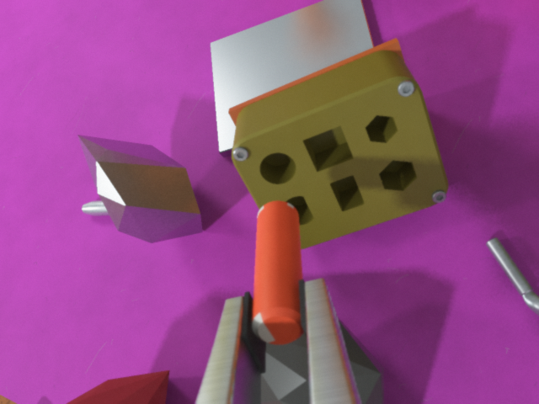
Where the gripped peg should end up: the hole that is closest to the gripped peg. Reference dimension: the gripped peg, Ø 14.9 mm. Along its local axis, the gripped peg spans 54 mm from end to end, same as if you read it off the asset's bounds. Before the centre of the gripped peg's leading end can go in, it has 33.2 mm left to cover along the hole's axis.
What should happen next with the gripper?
It's lined up and straight, so guide it straight in.
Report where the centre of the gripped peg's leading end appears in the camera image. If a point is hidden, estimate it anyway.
(278, 215)
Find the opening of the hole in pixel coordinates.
(277, 168)
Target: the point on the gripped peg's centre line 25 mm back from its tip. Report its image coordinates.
(278, 260)
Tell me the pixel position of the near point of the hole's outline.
(277, 152)
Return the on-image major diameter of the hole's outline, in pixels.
36
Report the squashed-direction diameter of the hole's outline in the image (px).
31
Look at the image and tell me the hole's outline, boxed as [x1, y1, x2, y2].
[259, 152, 296, 184]
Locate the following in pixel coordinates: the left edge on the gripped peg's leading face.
(262, 215)
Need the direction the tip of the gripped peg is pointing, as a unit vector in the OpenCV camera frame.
[0.00, -0.57, 0.82]
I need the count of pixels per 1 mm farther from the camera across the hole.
2.1
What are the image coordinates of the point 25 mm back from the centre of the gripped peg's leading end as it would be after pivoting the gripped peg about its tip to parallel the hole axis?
(278, 260)
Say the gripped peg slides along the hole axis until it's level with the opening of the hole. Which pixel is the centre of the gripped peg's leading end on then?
(277, 168)
